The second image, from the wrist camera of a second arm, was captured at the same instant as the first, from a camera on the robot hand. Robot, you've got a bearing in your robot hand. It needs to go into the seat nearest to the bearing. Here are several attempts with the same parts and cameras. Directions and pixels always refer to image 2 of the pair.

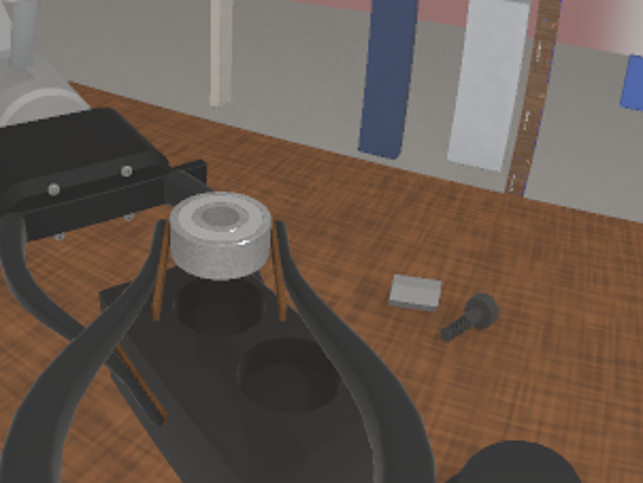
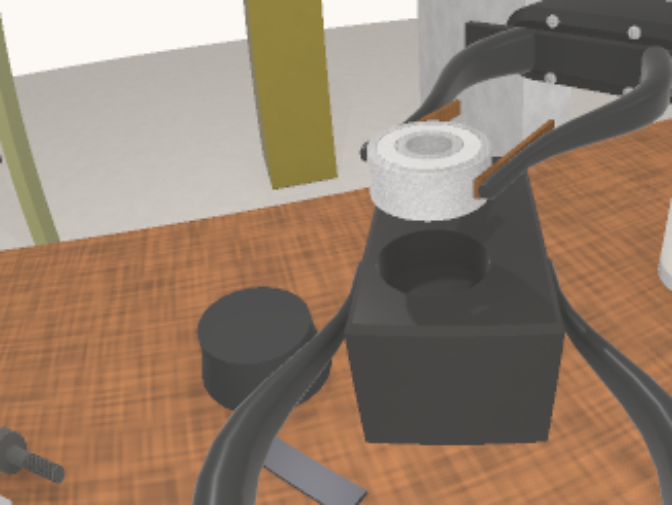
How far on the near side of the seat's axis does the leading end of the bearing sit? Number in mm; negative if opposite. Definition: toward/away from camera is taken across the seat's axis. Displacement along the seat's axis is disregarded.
0.0
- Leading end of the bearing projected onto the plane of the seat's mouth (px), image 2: (433, 260)

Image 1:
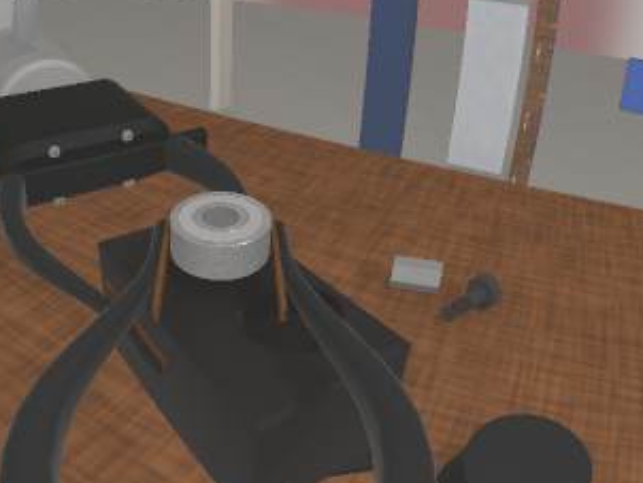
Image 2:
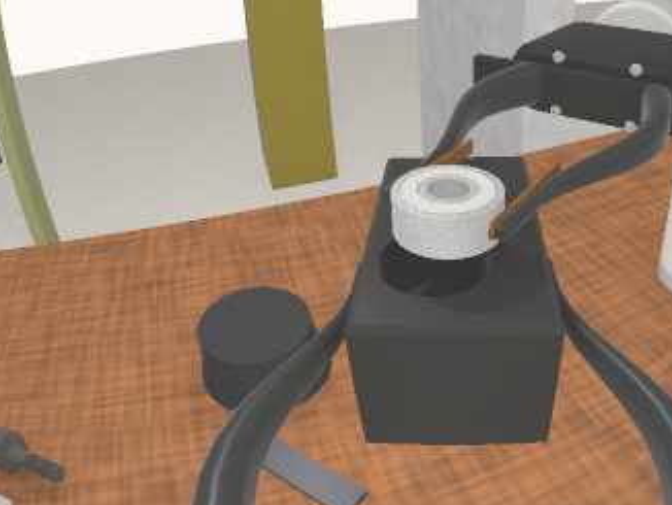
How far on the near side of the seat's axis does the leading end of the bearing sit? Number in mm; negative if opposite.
-5.8
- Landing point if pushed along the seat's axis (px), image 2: (448, 247)

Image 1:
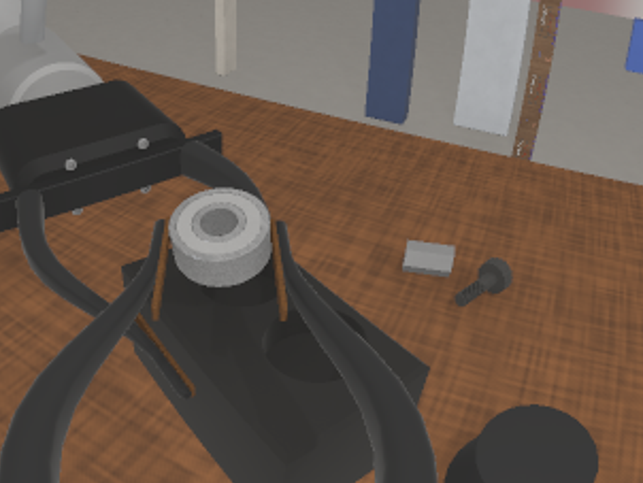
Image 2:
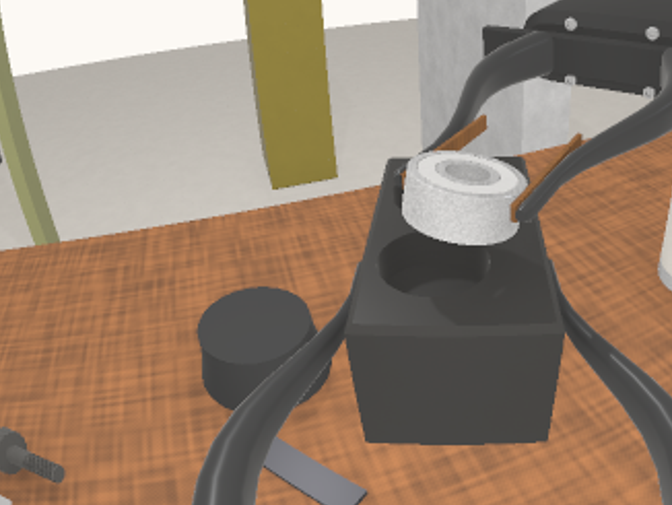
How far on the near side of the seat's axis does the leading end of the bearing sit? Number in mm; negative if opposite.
0.4
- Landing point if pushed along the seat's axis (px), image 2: (460, 261)
